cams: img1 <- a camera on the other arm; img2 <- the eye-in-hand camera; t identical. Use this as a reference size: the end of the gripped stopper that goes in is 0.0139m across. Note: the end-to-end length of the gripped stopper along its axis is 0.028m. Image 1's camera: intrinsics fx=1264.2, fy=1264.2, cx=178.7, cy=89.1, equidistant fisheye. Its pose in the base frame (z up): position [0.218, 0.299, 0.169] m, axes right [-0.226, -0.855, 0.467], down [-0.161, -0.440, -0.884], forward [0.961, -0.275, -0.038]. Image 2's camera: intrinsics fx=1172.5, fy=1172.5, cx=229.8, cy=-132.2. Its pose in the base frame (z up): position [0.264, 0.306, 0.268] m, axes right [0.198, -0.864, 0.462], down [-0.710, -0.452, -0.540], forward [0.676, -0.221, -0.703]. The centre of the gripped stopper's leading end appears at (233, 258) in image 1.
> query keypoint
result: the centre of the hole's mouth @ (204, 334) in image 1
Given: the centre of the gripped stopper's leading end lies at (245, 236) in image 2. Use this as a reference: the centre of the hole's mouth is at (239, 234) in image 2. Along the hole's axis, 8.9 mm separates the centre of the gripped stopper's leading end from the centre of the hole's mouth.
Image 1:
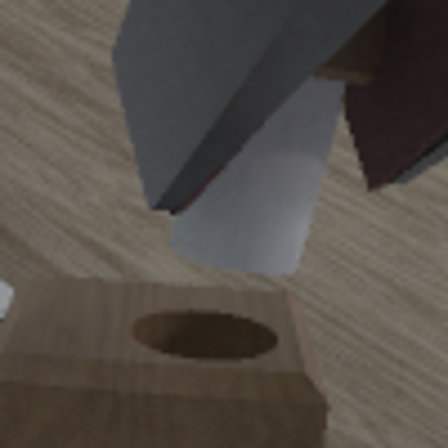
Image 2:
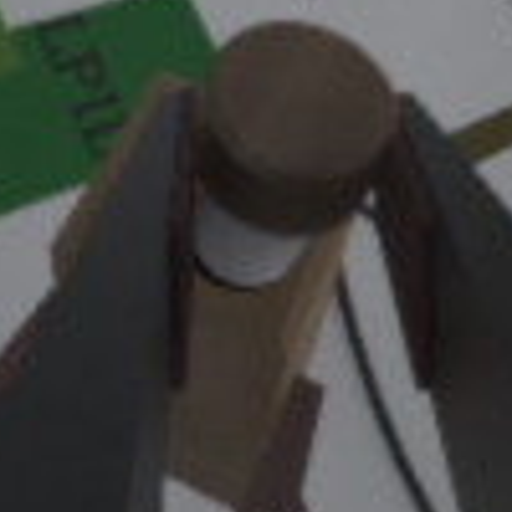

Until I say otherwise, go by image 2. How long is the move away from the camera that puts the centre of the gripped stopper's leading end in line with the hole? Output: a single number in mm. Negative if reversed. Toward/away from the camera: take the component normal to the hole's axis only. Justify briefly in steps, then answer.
Image 2: tip at (245, 236), hole at (239, 234)
Image 1: tip at (233, 258), hole at (204, 334)
Let g be the gap along the axis, d the offset away from image 2's camera, and s the offset to the right in image 2
s ≈ 0.7 mm
In image 2 it looks 0.0 mm out along the axis: 0.44 g + 0.9 d - 0.01 s = 0.0
In image 1 it looks 7.1 mm out along the axis: 0.94 g + 0.32 d + 0.1 s = 7.1
Solving: g = 9.0 mm, d = -4.4 mm
So: 4.4
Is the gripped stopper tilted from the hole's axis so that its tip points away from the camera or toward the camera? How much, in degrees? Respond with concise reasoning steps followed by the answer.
If it were straight, the gripped stopper would be seen about 26° from end-on
It's seen about 30° from end-on
Its rear end leans 30 - 26 = 4° away from the camera, so its tip points toward the camera
So: Toward, 4°
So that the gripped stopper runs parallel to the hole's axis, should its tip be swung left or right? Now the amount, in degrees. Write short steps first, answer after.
Tip at (245, 236)
20 mm back along its center line: (286, 140)
If it were straight, that would be at (260, 146)
The difference has a component of 24.8 px right
At about 10.01 px/mm, that's 24.8 / 10.01 = 2.5 mm
Its rear end leans asin(2.5 / 20) = 7° that way, so its tip points left
So: Right, 7°
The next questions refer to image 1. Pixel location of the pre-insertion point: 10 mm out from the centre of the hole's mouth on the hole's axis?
(212, 233)
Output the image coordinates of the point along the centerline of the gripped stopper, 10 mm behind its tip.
(253, 149)
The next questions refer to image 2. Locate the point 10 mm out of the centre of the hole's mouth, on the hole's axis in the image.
(245, 195)
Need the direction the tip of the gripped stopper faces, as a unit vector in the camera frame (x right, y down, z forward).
[-0.20, 0.70, 0.69]
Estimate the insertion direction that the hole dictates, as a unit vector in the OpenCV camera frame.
[-0.06, 0.68, 0.73]
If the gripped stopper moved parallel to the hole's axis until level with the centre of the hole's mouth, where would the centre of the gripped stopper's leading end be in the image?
(239, 269)
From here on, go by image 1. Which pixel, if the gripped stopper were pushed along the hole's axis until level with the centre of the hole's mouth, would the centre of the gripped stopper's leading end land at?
(225, 349)
